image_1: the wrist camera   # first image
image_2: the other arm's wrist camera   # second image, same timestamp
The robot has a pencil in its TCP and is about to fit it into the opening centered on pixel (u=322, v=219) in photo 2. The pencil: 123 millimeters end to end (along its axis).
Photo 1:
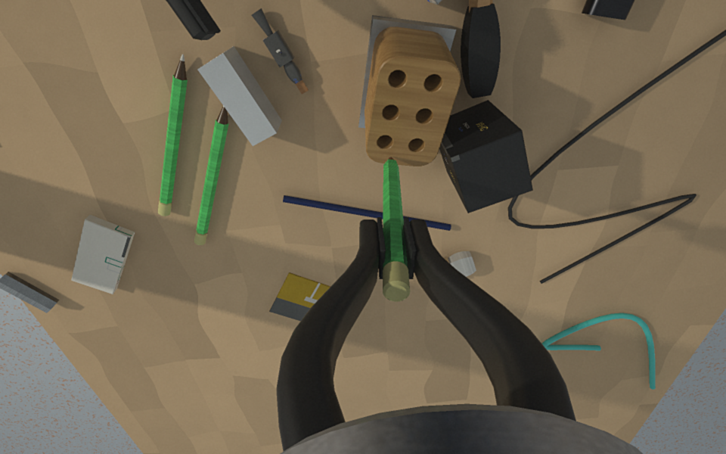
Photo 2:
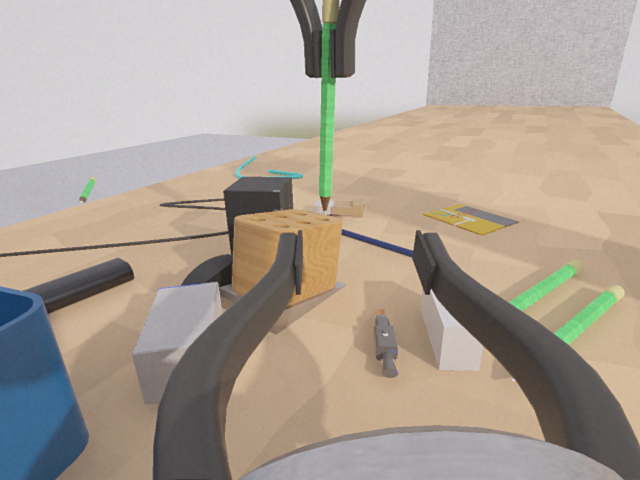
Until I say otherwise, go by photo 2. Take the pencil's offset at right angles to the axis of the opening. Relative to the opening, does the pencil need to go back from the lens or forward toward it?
Forward toward the lens, 10.3 mm.

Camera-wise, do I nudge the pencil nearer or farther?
nearer

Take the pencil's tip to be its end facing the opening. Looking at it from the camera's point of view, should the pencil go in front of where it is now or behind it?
front

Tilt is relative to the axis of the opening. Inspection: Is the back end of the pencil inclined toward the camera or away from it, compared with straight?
The back end is inclined 14° toward the camera.

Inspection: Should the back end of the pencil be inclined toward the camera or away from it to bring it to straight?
The back end should be inclined 14° away from the camera.

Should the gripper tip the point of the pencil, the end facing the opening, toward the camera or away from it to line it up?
Toward the camera

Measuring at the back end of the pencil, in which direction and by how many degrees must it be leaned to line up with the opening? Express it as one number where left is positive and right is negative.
-4°

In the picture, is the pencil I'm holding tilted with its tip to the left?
No

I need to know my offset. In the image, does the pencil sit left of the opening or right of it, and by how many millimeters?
Right of it, 1.4 mm

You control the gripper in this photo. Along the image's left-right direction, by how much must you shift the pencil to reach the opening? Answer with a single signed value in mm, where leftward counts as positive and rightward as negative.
+1.4 mm

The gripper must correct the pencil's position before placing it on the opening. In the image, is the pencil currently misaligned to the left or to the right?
To the right
